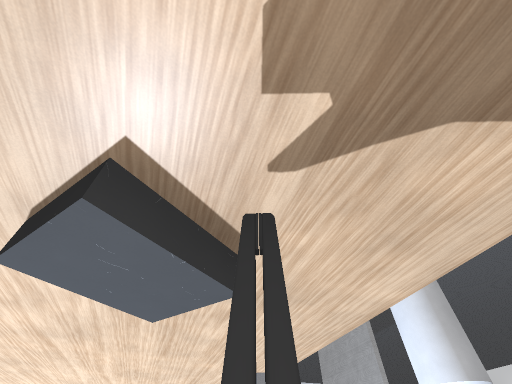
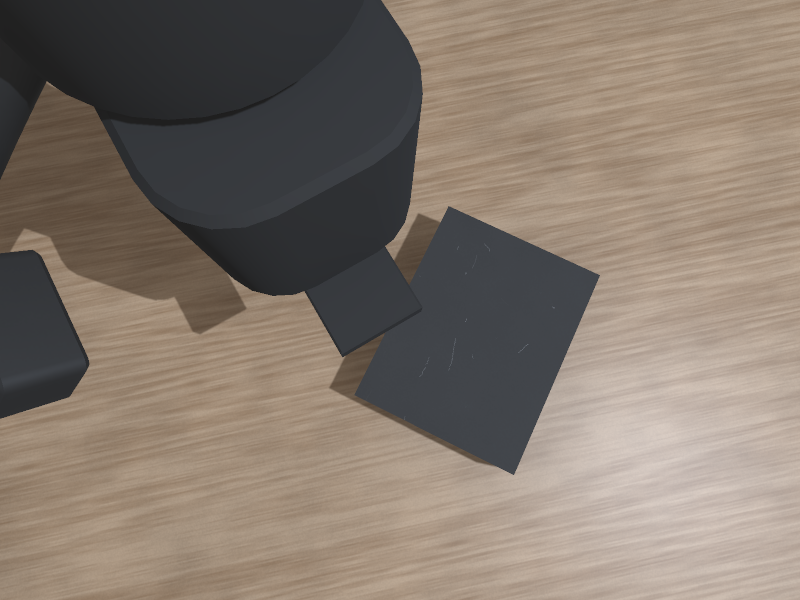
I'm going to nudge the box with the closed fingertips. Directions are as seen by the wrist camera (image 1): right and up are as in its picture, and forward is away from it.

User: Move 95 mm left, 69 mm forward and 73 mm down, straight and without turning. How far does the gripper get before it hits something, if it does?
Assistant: About 39 mm

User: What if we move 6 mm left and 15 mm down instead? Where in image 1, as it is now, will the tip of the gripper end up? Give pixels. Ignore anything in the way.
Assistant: (244, 253)

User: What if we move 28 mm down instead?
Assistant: (258, 287)

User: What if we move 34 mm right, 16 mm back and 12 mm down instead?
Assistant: (359, 256)

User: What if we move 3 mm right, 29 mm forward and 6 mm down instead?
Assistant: (263, 222)
